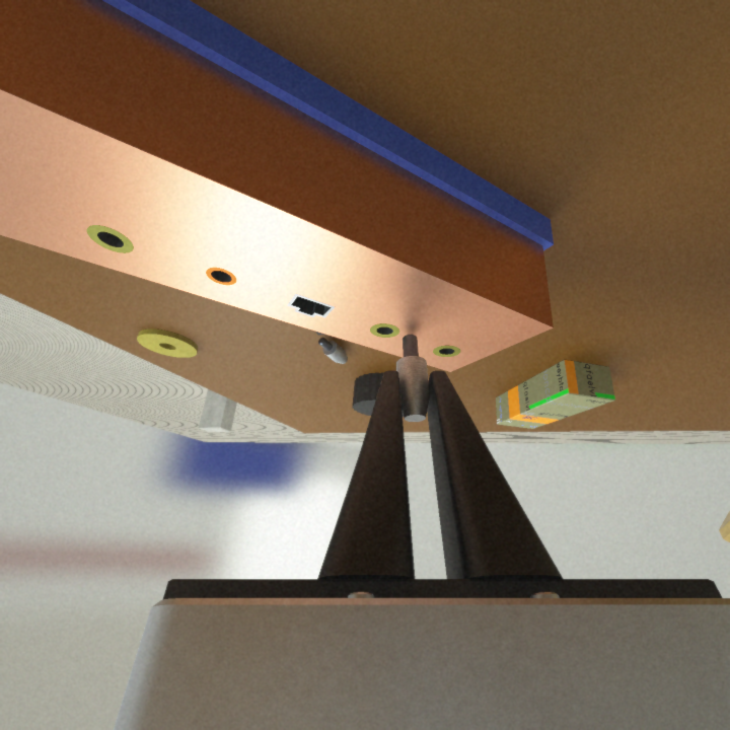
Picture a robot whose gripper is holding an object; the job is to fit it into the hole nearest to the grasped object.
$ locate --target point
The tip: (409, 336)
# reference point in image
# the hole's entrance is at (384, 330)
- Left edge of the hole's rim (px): (376, 330)
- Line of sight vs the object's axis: 58°
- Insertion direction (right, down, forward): [0.08, -0.92, 0.38]
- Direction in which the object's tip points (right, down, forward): [0.00, -0.88, 0.47]
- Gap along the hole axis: 1.3 mm
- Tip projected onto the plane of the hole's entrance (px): (409, 333)
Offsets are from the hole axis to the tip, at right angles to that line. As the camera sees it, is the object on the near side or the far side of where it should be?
the far side
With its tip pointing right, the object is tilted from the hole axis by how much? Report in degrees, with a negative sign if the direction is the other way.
-5
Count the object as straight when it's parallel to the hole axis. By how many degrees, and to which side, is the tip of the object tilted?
5° to the left
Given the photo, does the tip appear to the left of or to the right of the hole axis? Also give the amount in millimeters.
Right, 9.1 mm
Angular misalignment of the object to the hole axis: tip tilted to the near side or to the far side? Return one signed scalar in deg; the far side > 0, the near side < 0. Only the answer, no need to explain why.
5
